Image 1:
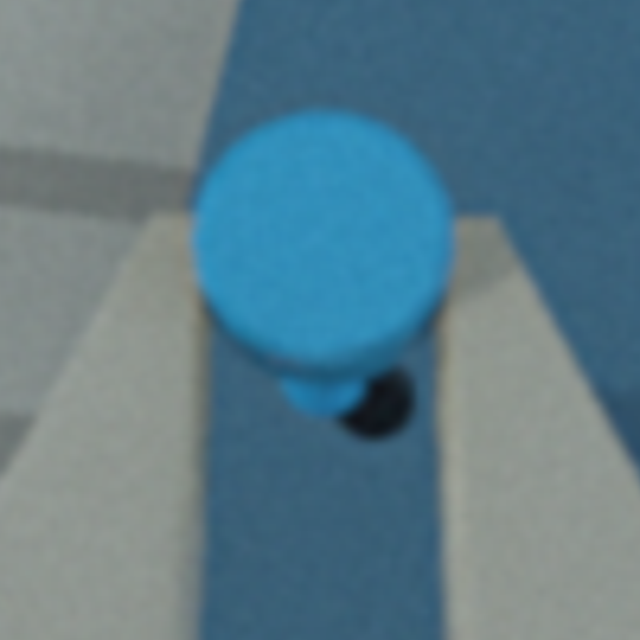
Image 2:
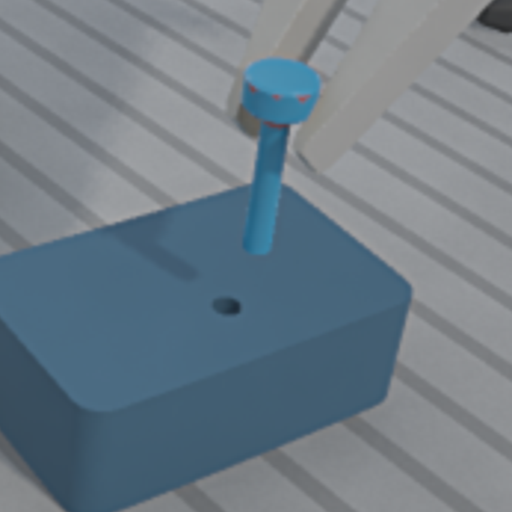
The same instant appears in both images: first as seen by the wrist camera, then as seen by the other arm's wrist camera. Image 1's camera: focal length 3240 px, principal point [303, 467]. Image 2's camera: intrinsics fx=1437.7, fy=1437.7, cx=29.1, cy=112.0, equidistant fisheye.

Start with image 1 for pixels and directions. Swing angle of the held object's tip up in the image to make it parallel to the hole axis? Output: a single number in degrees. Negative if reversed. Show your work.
Tip at [323, 374]
20 mm back along its center line: [323, 280]
If it were straight, that would be at [323, 280]
The difference has a component of 0.0 px down in the image
At about 23.25 px/mm, that's 0.0 / 23.25 = 0.0 mm
Its tail end leans asin(0.0 / 20) = 0° that way
So: 0

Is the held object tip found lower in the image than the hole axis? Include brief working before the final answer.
Tip at [323, 374], hole at [373, 397]
Gap along the axis ≈ 11.7 mm
Pushed straight in, it lands at [323, 418]
Its miss has a component of 20.8 px down in the image
Scale that way ≈ 19.03 px/mm
Offset = 20.8 / 19.03 = 1.1 mm
So: Yes

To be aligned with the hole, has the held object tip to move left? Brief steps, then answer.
Tip at [323, 374], hole at [373, 397]
Gap along the axis ≈ 11.7 mm
Pushed straight in, it lands at [323, 418]
Its miss has a component of 50.5 px left
Scale that way ≈ 19.37 px/mm
Offset = 50.5 / 19.37 = 2.6 mm
So: No

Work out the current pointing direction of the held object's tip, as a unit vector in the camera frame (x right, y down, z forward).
[0.00, 0.17, 0.99]

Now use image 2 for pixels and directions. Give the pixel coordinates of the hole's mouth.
[227, 306]

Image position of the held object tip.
[256, 246]

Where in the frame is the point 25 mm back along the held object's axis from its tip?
[280, 93]

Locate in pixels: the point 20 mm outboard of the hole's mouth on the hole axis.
[244, 192]

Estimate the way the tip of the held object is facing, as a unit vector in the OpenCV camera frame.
[-0.05, 0.87, 0.50]

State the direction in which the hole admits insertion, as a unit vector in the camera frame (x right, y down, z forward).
[-0.05, 0.87, 0.50]

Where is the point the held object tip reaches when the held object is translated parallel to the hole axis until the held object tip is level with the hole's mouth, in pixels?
[245, 311]
